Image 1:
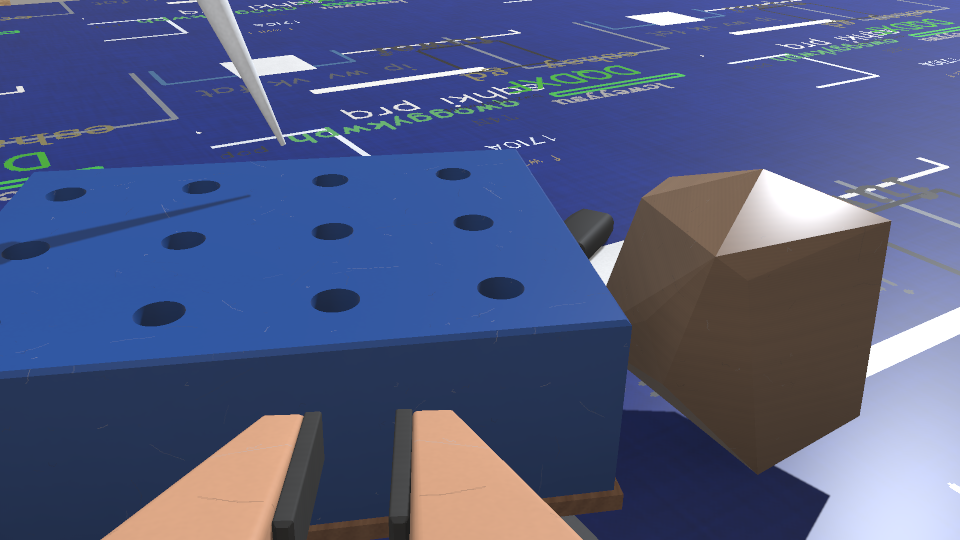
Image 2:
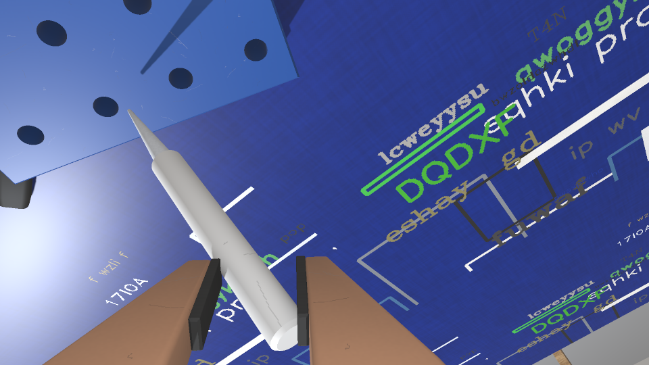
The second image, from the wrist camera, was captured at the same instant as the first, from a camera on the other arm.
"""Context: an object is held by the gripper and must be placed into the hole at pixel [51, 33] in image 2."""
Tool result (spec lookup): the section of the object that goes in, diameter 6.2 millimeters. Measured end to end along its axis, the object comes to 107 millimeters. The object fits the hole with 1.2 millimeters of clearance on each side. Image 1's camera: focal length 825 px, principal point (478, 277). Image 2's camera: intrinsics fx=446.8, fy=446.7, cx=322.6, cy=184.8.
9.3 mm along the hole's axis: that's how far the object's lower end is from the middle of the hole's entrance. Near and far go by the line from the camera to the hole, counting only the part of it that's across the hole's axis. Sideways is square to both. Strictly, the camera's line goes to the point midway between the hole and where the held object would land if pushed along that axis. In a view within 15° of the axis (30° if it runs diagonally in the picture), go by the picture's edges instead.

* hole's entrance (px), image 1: (332, 231)
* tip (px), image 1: (283, 144)
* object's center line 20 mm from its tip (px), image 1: (243, 62)
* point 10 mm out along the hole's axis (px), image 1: (328, 185)
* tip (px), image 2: (129, 110)
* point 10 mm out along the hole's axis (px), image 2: (45, 46)
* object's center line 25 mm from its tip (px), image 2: (154, 145)
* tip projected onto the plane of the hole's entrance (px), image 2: (131, 97)
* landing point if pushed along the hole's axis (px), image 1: (287, 182)
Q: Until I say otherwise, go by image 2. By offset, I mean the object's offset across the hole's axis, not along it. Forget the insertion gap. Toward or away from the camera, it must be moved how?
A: Toward the camera
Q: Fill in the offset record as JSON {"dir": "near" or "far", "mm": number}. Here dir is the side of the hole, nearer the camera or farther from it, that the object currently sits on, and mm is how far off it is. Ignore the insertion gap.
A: {"dir": "far", "mm": 13}
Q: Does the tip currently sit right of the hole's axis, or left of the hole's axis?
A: right
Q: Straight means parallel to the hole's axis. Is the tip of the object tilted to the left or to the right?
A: The tip is tilted to the left.
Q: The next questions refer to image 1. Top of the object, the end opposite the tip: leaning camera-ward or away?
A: Away
